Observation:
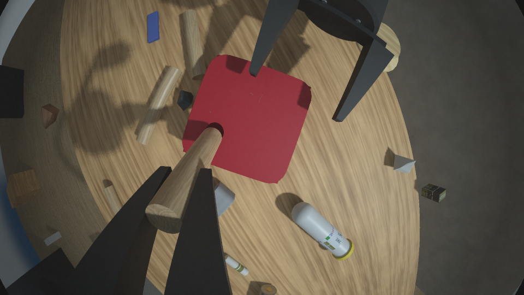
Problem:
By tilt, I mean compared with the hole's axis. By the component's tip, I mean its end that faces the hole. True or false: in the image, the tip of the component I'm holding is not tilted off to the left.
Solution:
True

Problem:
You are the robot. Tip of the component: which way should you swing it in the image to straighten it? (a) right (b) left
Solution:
b

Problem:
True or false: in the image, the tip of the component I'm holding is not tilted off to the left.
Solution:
True

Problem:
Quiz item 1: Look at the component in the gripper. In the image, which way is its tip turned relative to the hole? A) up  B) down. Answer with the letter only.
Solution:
A

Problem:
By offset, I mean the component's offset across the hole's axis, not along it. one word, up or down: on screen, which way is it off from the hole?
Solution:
down

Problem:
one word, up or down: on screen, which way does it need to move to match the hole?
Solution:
up
